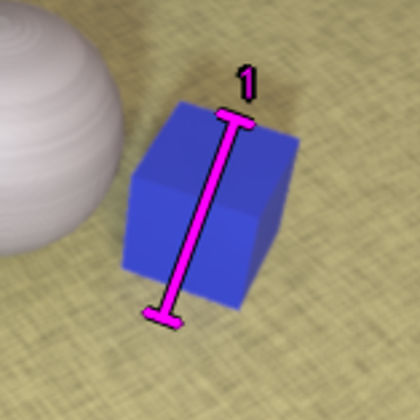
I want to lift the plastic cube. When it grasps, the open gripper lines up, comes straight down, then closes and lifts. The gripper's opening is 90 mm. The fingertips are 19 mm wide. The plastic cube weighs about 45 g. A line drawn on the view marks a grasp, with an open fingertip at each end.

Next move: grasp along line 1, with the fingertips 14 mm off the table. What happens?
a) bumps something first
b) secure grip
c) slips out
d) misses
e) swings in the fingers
b
